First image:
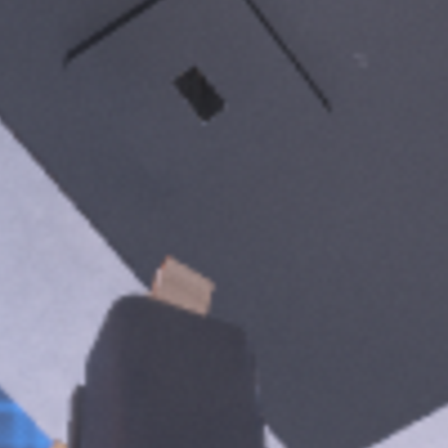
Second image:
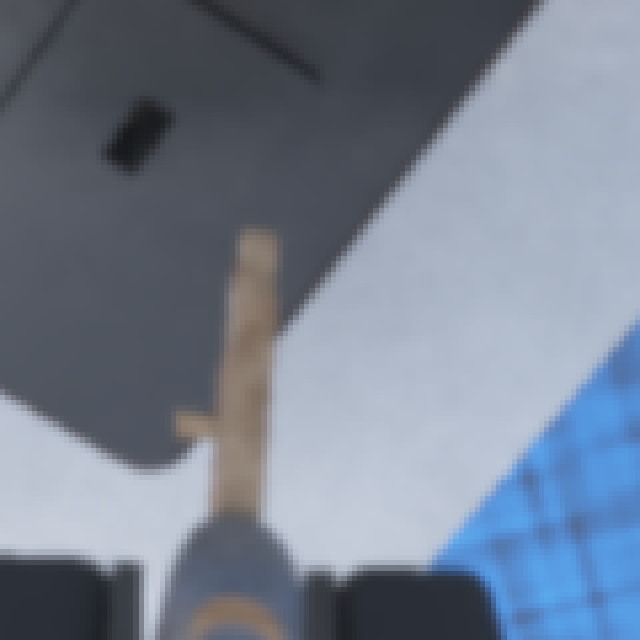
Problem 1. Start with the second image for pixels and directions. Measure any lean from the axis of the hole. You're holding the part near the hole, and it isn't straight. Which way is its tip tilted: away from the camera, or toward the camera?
toward

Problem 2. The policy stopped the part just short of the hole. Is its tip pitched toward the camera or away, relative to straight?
Its tip is pitched toward the camera.

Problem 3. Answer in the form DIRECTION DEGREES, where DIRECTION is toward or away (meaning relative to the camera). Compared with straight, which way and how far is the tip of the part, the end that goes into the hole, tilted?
toward 9.6

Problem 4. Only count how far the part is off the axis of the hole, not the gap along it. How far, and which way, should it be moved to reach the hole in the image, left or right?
6.8 mm left

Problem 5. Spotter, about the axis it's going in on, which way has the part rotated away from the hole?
Counterclockwise

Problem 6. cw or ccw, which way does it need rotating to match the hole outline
cw

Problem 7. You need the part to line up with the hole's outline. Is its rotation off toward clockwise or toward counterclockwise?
It's off toward counterclockwise.

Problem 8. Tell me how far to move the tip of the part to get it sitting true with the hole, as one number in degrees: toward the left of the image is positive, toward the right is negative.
4.2°

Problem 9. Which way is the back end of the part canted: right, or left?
It's canted left.

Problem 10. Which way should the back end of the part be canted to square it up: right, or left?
It should be canted right.
